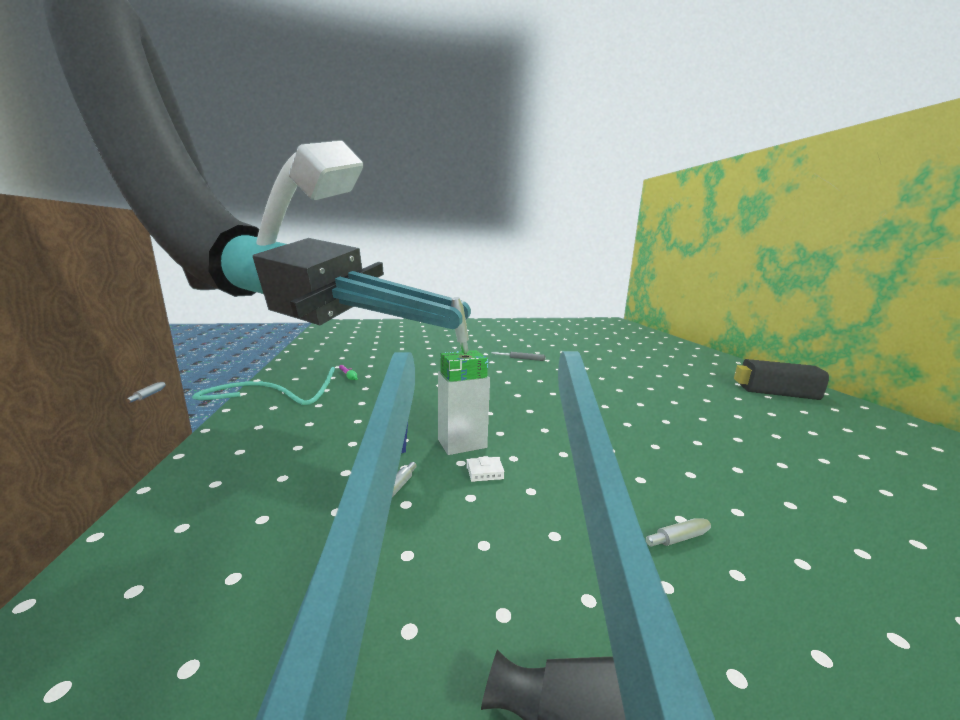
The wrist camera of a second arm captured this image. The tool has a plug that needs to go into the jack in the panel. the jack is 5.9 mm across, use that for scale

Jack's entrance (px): (465, 356)
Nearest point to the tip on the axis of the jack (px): (465, 352)
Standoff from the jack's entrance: 3.1 mm

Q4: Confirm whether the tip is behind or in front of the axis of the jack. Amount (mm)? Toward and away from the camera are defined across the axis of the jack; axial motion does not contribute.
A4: Unclear from this view: probably between 7.0 mm in front and 5.0 mm behind. I'd look again from closer, or from another side.
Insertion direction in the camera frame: [-0.03, 0.96, 0.29]
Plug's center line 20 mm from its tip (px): (461, 329)

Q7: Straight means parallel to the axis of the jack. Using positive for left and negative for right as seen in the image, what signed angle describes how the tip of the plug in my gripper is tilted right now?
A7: -10°

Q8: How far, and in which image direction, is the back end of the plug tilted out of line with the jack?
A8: 10° to the left
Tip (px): (465, 352)

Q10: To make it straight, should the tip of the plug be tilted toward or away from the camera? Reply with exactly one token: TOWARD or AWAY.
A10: TOWARD
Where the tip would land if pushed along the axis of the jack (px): (465, 356)

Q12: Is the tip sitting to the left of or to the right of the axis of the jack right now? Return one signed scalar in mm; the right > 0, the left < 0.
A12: -0.2
